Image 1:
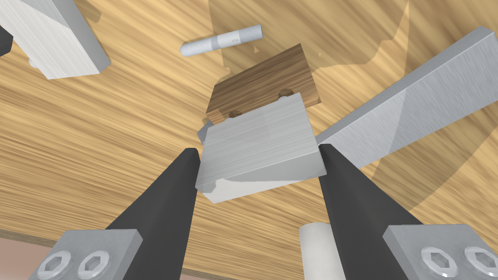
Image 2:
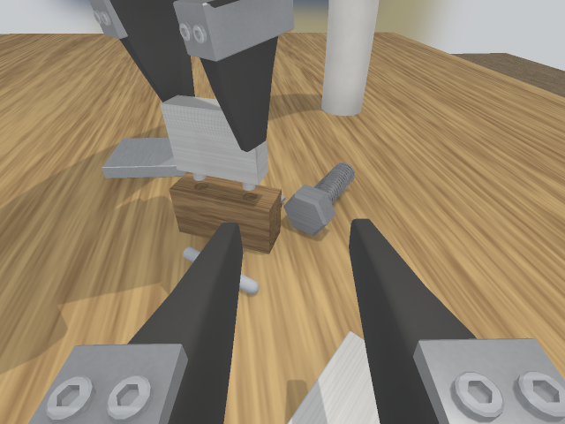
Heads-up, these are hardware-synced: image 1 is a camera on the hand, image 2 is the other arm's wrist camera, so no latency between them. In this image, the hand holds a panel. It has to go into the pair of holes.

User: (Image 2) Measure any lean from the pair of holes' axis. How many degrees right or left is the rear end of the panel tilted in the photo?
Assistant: 2° left.
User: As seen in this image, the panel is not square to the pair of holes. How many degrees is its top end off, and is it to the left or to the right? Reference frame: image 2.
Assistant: 2 degrees, to the left
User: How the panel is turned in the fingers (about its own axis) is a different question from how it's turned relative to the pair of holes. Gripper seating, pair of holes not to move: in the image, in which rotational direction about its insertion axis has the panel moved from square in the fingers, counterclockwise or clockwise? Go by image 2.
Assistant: Counterclockwise
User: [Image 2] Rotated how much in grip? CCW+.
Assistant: +23°
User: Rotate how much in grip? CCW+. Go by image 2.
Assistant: -23°
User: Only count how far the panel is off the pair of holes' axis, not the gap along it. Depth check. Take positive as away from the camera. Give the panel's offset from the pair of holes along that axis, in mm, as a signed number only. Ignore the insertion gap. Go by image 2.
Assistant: -2.5
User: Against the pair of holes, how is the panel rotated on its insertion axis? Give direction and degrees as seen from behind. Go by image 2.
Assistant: Clockwise 2°
